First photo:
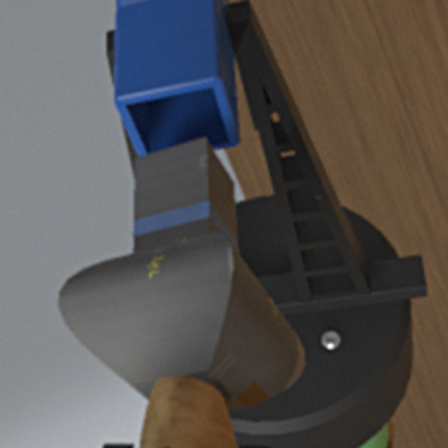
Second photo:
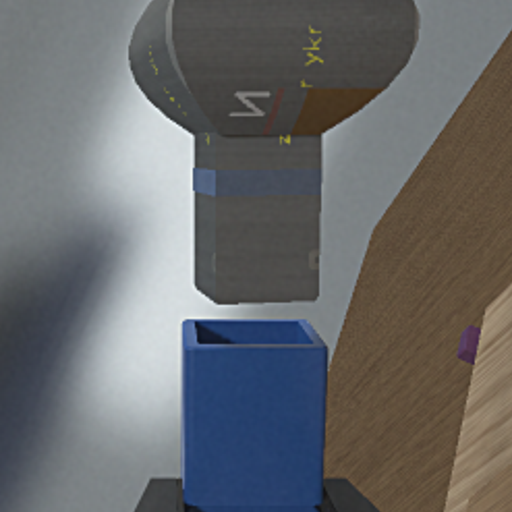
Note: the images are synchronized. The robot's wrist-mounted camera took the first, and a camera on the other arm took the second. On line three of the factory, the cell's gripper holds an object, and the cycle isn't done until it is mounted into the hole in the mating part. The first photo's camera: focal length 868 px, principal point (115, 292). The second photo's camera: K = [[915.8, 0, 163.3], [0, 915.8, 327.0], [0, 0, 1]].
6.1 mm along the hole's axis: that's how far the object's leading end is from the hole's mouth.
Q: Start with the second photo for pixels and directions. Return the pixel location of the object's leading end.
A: (253, 295)
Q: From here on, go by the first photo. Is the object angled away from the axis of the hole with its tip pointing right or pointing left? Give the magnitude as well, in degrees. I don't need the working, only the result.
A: 1° right
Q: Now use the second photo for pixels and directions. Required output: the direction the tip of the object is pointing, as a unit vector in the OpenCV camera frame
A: [0.01, 0.98, 0.20]
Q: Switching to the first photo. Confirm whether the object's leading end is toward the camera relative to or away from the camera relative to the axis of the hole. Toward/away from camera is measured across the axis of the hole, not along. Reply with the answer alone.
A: Away
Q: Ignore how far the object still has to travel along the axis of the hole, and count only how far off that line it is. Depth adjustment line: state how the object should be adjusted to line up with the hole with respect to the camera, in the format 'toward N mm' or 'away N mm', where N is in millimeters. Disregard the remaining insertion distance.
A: toward 5 mm
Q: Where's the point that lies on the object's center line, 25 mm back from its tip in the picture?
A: (187, 289)
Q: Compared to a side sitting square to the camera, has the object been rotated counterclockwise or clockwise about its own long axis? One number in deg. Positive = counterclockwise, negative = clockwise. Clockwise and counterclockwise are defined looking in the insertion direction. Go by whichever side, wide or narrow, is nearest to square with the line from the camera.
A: 22
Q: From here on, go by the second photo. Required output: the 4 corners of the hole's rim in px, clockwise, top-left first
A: (194, 320), (297, 320), (314, 344), (197, 344)
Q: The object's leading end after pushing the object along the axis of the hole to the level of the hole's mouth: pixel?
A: (252, 339)
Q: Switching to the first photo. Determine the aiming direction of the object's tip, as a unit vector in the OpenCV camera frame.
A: [0.02, -0.87, 0.49]
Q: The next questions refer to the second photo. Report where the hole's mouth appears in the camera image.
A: (250, 332)
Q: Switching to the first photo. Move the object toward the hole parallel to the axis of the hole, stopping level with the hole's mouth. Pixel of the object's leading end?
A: (184, 141)
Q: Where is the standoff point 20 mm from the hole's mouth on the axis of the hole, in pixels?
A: (182, 218)
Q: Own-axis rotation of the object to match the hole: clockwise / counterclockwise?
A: Clockwise
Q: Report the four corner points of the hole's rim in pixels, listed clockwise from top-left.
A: (124, 104), (212, 86), (230, 142), (148, 157)
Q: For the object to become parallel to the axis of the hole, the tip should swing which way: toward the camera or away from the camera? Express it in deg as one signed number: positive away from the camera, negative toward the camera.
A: -1
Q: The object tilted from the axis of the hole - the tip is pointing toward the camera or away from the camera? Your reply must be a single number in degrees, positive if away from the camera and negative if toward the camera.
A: 1
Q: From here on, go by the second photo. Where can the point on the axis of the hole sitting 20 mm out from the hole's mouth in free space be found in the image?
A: (253, 188)
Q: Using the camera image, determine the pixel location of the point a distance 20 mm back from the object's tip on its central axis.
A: (254, 142)
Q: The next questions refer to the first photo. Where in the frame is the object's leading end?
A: (185, 168)
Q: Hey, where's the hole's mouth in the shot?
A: (179, 124)
